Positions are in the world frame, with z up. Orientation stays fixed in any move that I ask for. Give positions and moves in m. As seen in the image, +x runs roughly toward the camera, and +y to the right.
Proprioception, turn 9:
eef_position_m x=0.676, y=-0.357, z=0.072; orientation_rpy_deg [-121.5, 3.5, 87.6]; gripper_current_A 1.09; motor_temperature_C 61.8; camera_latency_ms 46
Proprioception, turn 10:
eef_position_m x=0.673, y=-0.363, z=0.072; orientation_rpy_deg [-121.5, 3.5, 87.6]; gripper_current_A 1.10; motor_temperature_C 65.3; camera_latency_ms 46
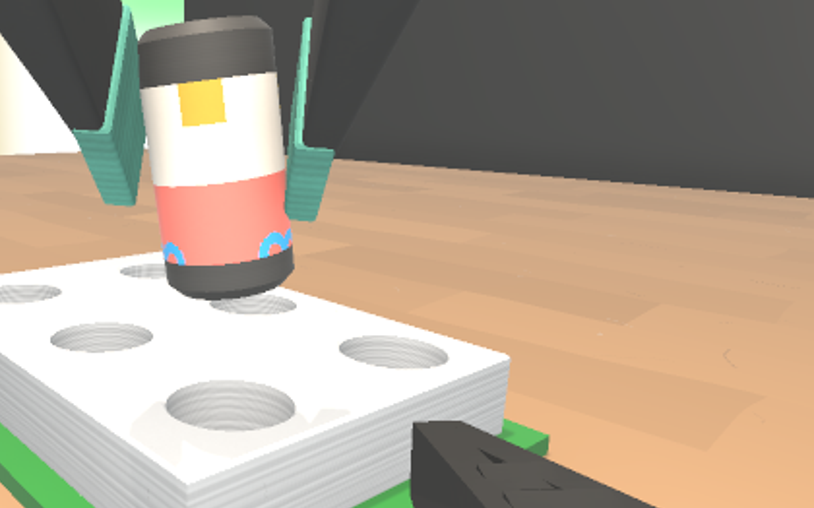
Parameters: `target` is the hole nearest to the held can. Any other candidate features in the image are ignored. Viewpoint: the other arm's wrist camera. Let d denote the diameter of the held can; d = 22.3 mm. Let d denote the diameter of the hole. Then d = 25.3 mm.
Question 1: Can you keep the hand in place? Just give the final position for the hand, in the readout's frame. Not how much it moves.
x=0.673, y=-0.363, z=0.072

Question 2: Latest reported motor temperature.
65.3 C

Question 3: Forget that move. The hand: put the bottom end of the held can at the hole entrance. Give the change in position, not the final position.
x=-0.008, y=0.000, z=-0.026
